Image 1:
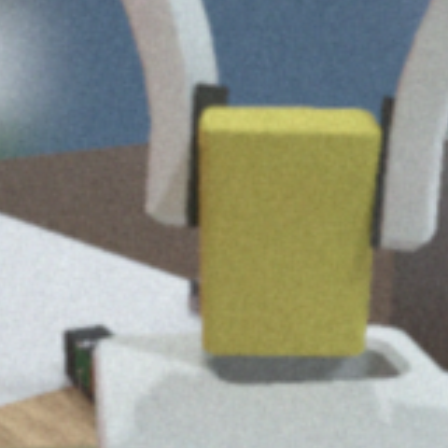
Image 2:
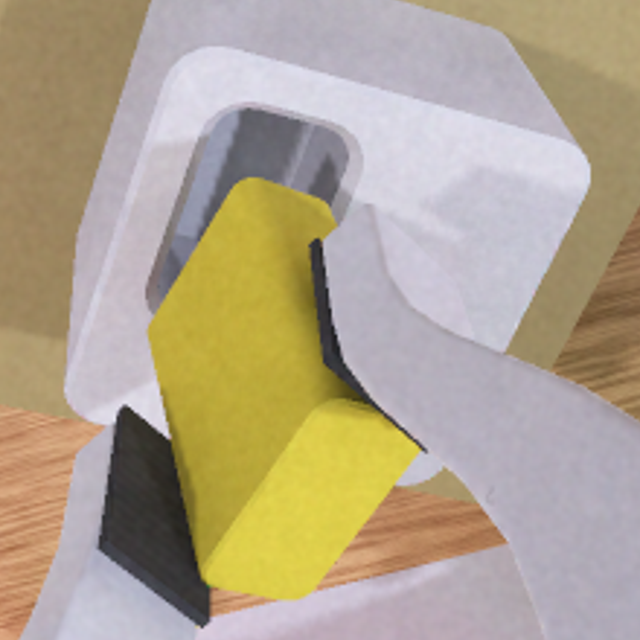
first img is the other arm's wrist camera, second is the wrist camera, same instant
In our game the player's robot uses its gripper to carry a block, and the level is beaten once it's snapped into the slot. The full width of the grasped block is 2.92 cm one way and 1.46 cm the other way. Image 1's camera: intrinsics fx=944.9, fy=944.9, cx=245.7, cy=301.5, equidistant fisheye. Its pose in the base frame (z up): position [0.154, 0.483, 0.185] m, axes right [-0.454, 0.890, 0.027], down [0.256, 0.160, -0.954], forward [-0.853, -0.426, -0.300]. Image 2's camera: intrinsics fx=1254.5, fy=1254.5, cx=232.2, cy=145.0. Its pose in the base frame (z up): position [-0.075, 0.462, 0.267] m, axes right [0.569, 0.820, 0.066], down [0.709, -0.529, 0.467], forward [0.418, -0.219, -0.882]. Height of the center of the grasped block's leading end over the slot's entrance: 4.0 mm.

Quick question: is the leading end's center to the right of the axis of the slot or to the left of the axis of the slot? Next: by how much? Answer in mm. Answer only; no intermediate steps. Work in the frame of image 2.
left, 2.8 mm

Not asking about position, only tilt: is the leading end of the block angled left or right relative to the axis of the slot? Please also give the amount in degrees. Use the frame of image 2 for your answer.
left, 7.1°

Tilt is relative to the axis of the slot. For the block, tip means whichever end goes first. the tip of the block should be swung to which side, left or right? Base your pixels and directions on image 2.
right

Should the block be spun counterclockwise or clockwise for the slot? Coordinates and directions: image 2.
Counterclockwise

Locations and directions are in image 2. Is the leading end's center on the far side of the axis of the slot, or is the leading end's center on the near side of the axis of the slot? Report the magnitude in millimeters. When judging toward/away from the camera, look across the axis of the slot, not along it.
far side, 3.5 mm

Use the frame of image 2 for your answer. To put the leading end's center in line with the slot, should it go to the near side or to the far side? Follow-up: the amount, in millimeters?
near side, 3.5 mm

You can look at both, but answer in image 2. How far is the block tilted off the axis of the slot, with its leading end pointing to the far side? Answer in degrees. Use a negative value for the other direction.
-6.0

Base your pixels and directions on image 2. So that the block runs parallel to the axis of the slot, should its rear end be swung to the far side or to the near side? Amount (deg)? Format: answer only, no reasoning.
near side, 6.0°

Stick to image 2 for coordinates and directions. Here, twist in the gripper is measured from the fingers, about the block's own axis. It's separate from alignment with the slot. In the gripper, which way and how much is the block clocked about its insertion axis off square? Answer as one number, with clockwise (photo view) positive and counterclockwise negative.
-17.2°
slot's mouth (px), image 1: (306, 358)
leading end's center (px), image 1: (282, 337)
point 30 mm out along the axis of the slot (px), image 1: (313, 197)
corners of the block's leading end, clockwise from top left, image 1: (206, 319), (355, 320), (363, 356), (203, 355)
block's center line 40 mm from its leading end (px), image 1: (289, 123)
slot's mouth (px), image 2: (252, 230)
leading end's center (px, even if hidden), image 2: (236, 271)
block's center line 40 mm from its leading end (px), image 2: (312, 502)
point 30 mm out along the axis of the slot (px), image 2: (273, 370)
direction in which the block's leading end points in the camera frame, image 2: [-0.20, -0.54, 0.82]
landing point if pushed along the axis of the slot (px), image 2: (234, 255)
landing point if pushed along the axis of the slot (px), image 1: (281, 357)

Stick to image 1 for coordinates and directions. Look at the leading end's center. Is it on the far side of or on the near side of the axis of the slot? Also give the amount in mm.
0.0 mm
